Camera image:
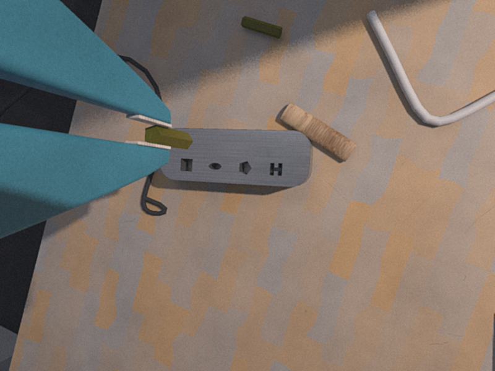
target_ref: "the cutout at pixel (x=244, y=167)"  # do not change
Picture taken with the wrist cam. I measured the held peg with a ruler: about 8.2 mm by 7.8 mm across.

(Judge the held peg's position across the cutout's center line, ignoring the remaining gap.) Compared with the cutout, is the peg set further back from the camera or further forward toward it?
Further back

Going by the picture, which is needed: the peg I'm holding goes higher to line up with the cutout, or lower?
lower
